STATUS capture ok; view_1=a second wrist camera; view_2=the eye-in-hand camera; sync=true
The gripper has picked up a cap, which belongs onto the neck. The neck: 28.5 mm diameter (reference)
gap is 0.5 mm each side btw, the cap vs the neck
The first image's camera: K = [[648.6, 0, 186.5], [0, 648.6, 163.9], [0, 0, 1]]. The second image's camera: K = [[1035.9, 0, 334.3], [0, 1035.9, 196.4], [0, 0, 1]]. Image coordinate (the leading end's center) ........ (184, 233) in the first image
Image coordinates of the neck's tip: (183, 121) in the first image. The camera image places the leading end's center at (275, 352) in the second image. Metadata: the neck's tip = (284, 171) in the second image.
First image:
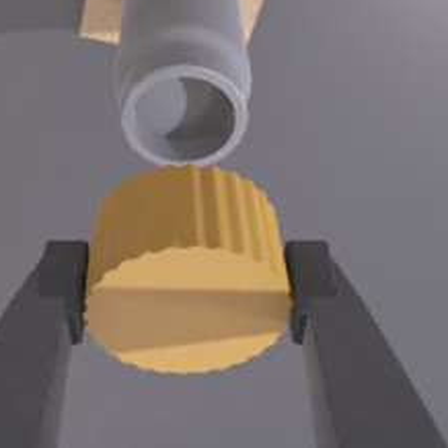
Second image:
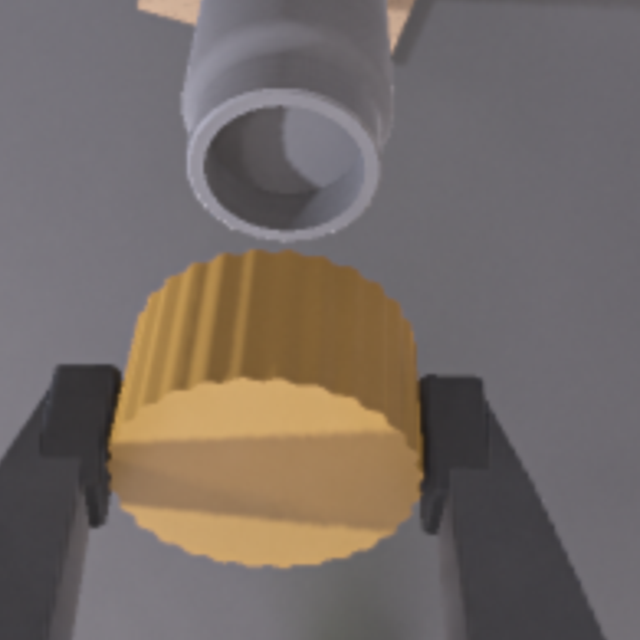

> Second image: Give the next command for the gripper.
It's lined up and straight, so slide it straight on.
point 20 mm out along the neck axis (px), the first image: (185, 181)
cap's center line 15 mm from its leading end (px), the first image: (187, 300)
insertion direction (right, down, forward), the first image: [-0.02, -0.64, 0.77]
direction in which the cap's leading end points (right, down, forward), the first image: [-0.04, -0.65, 0.76]
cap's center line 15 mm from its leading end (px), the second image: (266, 456)
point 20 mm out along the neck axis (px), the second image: (278, 269)
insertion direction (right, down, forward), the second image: [0.00, -0.65, 0.76]
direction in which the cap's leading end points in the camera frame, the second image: [0.02, -0.64, 0.77]
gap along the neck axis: 34.2 mm
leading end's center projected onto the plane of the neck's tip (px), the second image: (286, 170)
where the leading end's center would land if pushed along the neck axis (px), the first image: (182, 122)

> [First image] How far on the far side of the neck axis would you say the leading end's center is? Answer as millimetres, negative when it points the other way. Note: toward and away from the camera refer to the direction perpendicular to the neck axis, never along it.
0.1
